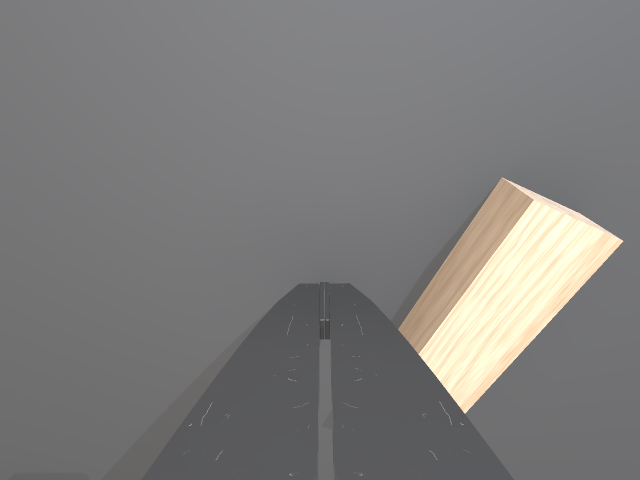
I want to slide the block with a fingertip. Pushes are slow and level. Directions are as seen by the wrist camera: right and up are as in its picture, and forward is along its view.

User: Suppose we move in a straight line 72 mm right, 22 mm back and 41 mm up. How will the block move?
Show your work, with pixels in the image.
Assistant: The push goes from (324, 291) to (588, 150).
In the image, it goes mostly right.
The center of mass is at (471, 318). Projected to the push's height, it's at (467, 309).
The push's line passes above the center of mass.
Pushing right, above the center of mass, turns it clockwise.
Answer: It slides, and turns clockwise by about 15° (seen from above).

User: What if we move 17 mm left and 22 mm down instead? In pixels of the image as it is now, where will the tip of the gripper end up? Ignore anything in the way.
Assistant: (274, 357)
